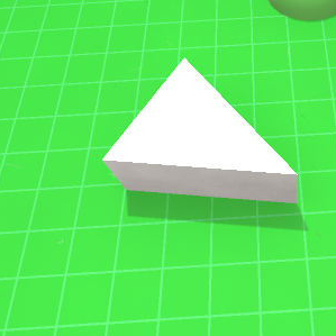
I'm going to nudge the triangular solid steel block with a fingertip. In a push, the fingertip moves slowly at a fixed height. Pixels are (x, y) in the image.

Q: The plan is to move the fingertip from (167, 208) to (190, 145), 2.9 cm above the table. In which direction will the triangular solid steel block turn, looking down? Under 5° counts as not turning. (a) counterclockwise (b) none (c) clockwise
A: b
